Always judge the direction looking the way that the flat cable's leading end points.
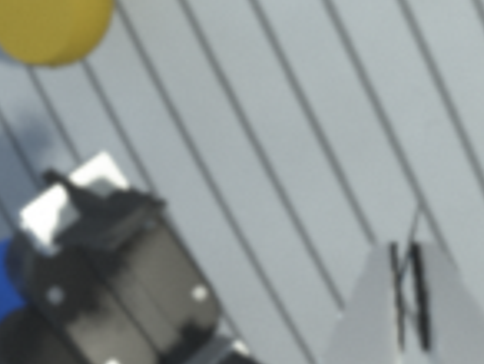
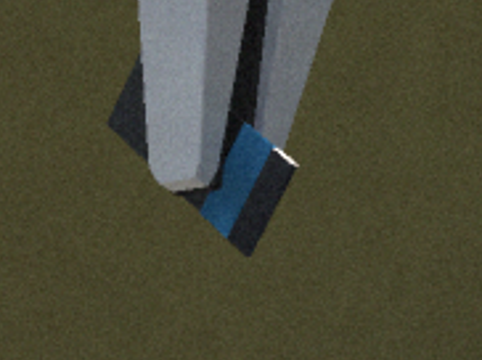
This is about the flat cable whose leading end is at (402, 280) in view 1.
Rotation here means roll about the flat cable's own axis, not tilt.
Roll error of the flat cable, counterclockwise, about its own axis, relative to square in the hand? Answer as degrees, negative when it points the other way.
-16
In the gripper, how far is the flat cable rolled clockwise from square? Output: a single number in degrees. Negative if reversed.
16
